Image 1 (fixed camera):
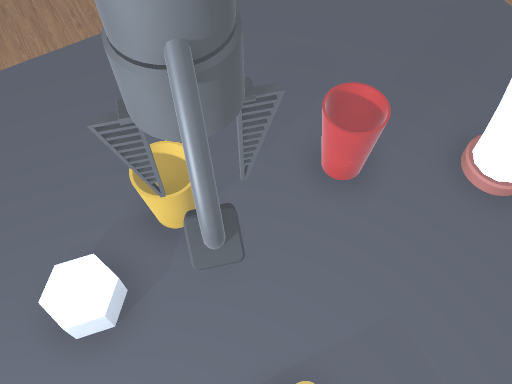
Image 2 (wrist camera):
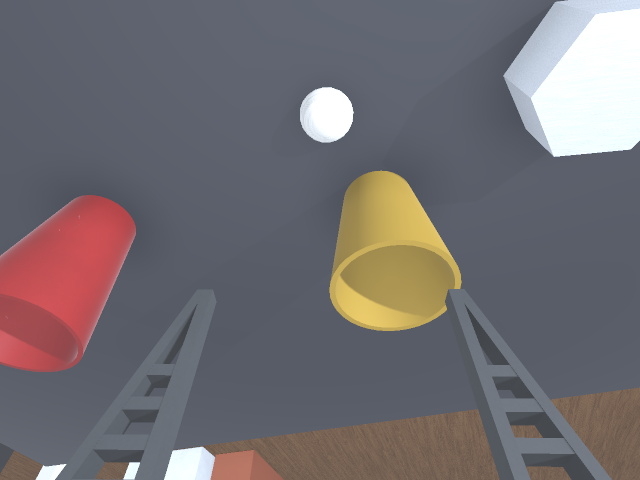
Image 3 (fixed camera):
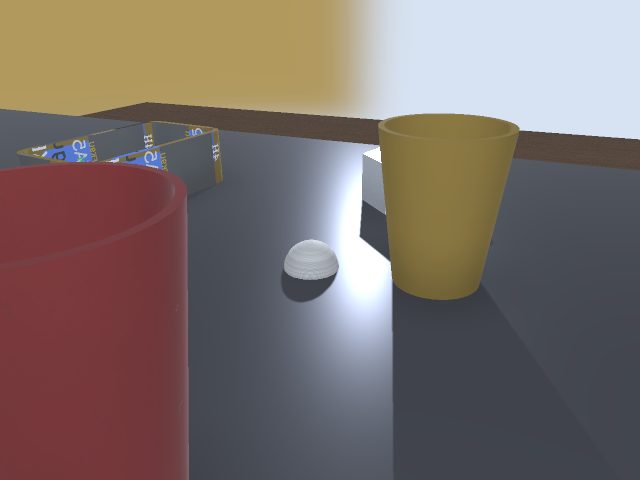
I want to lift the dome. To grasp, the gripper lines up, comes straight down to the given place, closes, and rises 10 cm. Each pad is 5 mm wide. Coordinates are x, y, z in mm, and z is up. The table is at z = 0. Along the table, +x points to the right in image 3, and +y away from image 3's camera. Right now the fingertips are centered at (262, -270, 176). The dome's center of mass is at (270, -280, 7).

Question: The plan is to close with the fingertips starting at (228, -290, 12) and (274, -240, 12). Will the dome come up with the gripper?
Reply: No.
